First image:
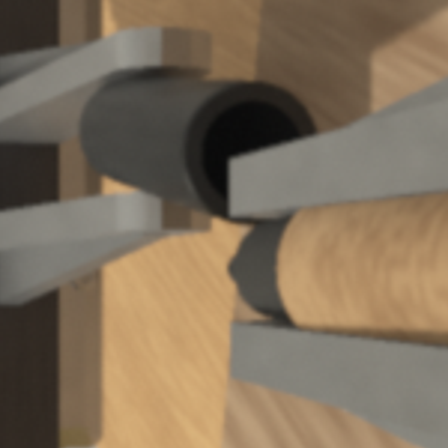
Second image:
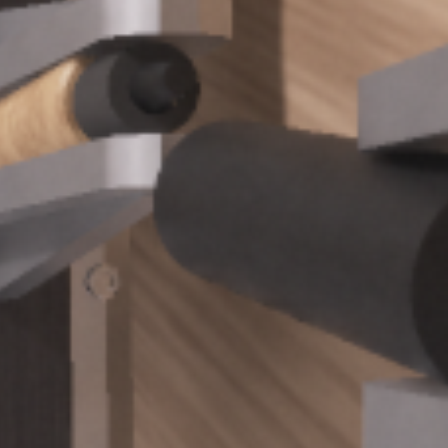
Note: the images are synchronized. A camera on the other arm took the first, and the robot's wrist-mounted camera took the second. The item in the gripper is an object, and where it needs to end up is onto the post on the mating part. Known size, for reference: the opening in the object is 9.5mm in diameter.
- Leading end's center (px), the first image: [252, 153]
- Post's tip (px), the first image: [242, 268]
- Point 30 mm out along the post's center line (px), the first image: [145, 268]
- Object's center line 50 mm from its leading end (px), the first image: [132, 131]
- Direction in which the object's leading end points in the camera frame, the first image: [0.21, 0.13, -0.97]
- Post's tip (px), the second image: [179, 77]
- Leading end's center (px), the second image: [231, 201]
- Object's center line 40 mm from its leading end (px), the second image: [439, 262]
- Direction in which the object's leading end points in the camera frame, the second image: [-0.31, -0.11, 0.95]
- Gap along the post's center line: 5.0 mm
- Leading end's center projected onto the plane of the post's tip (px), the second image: [214, 203]
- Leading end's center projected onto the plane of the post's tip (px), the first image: [272, 149]
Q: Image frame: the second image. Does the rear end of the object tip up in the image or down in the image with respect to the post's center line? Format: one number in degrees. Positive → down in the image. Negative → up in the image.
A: 7
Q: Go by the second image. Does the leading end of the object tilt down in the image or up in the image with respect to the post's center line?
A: Up
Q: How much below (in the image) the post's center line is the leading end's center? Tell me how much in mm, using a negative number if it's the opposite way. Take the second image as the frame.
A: 10.2
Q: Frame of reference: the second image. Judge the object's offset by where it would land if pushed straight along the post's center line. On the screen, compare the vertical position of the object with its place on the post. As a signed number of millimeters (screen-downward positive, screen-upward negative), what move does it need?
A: -10.2 mm
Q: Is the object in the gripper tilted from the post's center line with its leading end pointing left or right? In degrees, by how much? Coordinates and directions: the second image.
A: Left, 3 degrees
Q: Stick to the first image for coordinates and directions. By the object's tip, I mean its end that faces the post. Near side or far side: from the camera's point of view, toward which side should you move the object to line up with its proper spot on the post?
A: Near side
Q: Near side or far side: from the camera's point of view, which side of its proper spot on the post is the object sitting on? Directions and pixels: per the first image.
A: Far side
